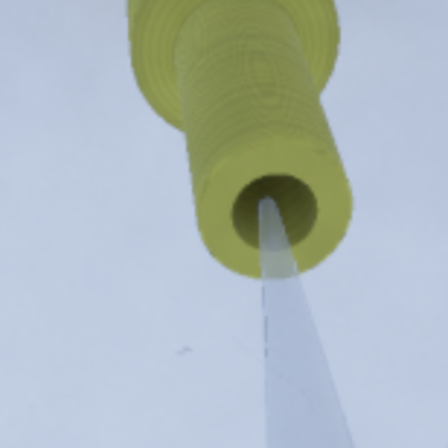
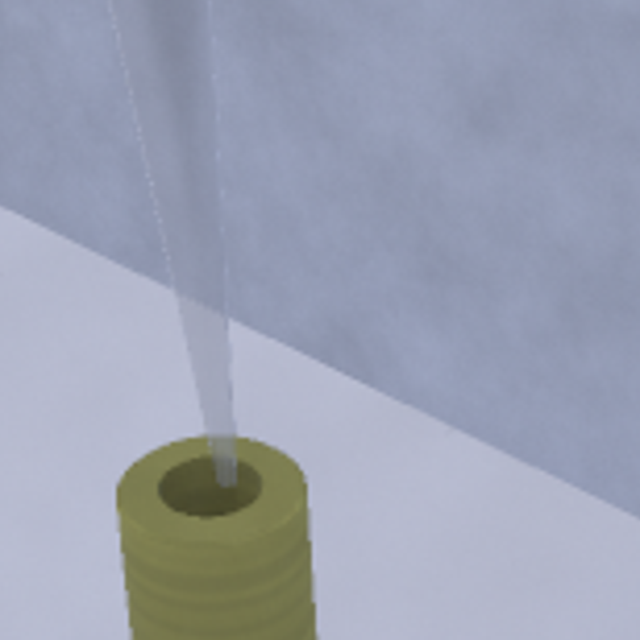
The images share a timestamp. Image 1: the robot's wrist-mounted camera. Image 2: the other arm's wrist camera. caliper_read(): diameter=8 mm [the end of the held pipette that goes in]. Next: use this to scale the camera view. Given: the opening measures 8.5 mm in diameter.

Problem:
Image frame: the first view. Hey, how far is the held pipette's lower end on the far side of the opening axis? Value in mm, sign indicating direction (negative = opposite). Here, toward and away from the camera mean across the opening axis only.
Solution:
-1.5

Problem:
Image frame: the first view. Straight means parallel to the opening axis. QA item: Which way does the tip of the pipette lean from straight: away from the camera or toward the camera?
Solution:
The tip leans 6° toward the camera.

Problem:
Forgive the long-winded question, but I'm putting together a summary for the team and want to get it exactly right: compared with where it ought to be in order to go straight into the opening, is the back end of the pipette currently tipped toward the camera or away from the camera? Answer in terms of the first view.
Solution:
Away

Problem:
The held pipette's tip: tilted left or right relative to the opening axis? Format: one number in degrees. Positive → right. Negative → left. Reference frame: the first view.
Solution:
2
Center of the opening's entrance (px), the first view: [274, 213]
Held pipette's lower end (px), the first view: [267, 204]
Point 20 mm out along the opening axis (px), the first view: [299, 314]
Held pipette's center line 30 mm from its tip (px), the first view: [302, 401]
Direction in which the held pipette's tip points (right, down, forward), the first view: [0.04, -0.63, 0.78]
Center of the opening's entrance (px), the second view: [210, 486]
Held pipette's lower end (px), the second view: [227, 481]
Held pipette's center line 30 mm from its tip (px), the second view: [178, 132]
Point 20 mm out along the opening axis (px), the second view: [191, 270]
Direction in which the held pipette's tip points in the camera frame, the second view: [0.15, 0.94, 0.31]
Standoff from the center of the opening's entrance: 0.9 mm
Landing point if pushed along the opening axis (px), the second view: [228, 491]
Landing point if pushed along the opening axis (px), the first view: [266, 200]

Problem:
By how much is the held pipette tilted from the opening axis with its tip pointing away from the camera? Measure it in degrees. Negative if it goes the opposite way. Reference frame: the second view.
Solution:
-6

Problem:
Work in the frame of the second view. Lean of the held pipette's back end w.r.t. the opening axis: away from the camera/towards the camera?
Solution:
Away

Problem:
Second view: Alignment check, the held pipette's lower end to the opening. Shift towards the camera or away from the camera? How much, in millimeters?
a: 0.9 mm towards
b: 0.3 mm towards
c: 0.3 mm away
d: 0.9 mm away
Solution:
d
